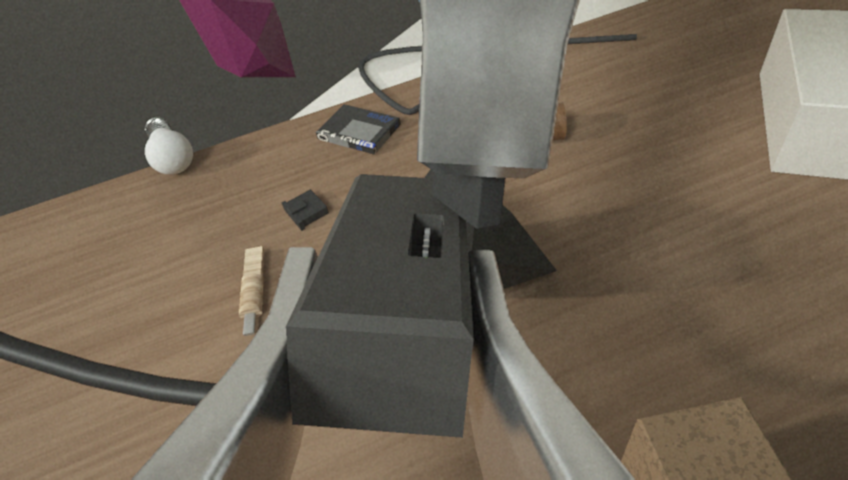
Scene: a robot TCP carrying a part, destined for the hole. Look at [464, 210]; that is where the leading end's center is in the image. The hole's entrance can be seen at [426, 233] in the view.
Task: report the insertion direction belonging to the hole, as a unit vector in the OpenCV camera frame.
[-0.04, 0.90, 0.43]
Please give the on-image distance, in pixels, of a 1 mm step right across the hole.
6.7
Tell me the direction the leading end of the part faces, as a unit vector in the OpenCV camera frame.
[-0.04, 0.90, 0.43]
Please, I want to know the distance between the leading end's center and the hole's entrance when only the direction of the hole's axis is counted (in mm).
1 mm
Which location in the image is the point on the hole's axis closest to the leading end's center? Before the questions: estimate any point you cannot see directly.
[427, 228]
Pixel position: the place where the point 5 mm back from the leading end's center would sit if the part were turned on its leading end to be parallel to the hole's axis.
[467, 180]
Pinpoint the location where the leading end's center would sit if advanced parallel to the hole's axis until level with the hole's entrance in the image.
[464, 214]
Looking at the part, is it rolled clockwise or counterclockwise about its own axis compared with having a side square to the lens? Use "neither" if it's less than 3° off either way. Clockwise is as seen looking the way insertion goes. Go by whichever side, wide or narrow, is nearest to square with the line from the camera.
counterclockwise
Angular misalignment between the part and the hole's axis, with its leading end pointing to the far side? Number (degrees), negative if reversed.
0.0
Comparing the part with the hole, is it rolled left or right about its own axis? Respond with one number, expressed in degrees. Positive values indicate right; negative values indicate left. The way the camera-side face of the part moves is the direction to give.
28.3
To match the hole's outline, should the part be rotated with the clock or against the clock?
with
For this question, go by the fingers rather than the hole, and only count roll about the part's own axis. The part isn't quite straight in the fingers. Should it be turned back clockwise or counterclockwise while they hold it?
It should be turned back clockwise, 27.7 degrees.
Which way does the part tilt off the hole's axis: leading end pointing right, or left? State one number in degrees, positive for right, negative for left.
0.0
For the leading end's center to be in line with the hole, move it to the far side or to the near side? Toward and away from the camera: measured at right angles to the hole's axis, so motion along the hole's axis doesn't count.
near side
